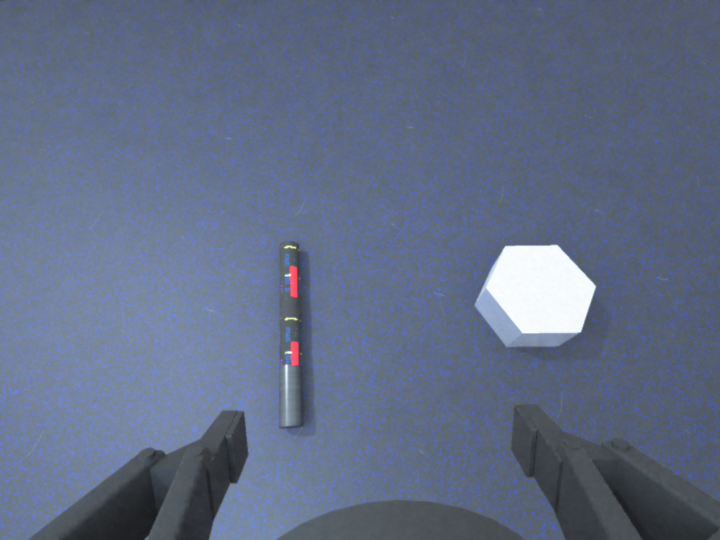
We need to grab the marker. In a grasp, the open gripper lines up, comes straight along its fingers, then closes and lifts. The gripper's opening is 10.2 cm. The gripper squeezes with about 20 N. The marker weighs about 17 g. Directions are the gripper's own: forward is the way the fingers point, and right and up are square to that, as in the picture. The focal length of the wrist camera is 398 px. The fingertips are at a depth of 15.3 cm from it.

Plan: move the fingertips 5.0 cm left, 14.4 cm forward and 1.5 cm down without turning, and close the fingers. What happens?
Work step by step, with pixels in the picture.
Open fingertips: (233, 329) and (370, 327)
Their height above the table: 0.8 cm
Way in: clear.
The fingers overlap it by 1.8 cm from their tips.
Width at the pads: 1.6 cm
Once gripped, the pads press on it about 5° from head-on.
Weight: about 17 g
Center of mass: (290, 327)
The pads can hold that.
Answer: It's held firmly, and lifts cleanly.

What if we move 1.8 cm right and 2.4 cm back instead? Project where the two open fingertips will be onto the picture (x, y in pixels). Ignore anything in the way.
(282, 478) and (596, 472)

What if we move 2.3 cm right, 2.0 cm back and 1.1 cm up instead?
(297, 440) and (609, 433)

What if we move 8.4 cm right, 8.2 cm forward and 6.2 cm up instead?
(431, 236) and (617, 232)
